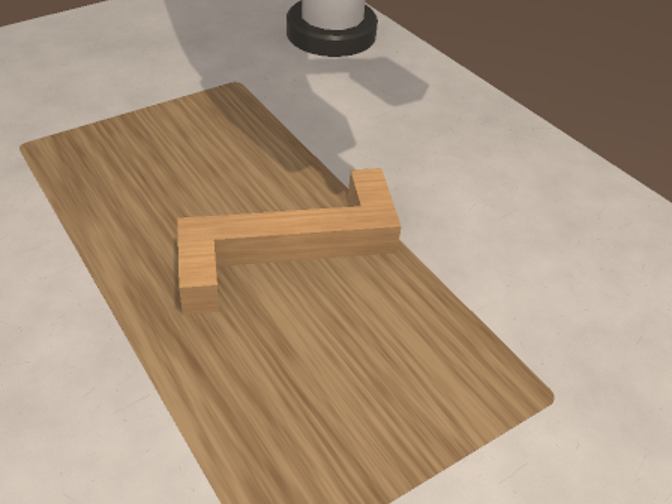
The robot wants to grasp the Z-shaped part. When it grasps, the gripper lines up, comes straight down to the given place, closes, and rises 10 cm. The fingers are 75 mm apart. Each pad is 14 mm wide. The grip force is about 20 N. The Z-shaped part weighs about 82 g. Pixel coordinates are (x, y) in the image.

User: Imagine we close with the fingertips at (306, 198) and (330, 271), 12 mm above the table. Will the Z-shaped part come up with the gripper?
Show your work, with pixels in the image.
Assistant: Way in: clear.
The fingers overlap it by 13 mm from their tips.
Width at the pads: 23 mm
Once gripped, the pads press on it head-on.
Weight: about 82 g
Center of mass: (289, 236), 20 mm horizontally from the middle of where it's gripped
The pads can hold that.
Answer: Yes
